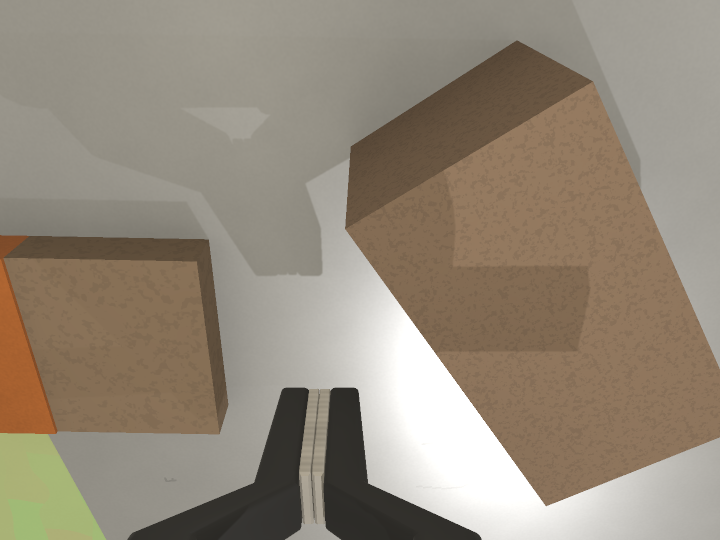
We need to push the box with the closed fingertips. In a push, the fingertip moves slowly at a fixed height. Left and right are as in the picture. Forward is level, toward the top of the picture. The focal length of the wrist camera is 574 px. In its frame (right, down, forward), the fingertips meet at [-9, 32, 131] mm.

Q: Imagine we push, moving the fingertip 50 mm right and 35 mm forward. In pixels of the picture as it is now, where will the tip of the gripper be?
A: [567, 279]

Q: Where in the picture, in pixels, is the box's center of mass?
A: [531, 275]

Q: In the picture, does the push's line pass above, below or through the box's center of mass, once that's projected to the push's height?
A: Through it

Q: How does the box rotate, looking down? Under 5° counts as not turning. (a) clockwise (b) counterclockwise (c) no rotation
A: c
